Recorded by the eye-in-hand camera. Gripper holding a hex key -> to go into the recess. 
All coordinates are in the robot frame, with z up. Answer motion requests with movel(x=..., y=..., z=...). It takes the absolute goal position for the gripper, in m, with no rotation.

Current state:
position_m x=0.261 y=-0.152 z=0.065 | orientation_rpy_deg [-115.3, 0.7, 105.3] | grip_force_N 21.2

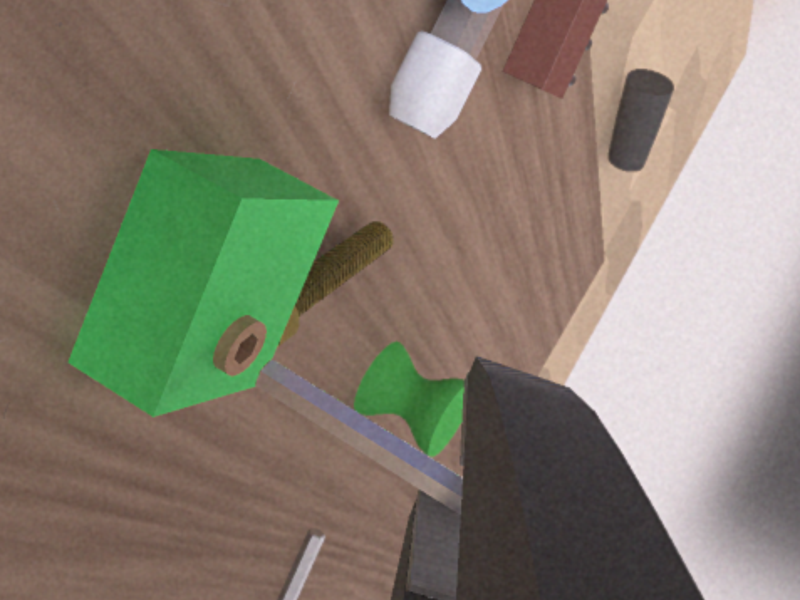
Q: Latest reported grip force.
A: 21.2 N

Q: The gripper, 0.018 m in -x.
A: movel(x=0.243, y=-0.152, z=0.065)

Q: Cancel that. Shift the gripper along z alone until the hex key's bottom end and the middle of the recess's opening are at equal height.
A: movel(x=0.261, y=-0.152, z=0.058)
